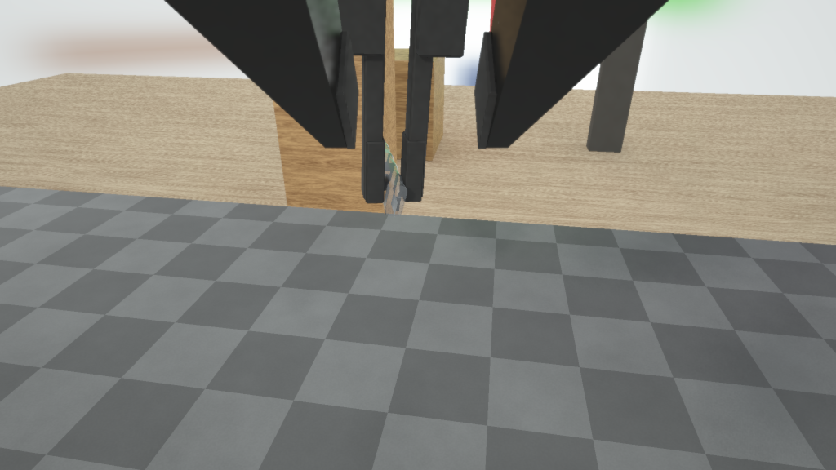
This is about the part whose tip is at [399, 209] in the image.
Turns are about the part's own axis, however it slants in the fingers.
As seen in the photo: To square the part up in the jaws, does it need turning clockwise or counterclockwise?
counterclockwise
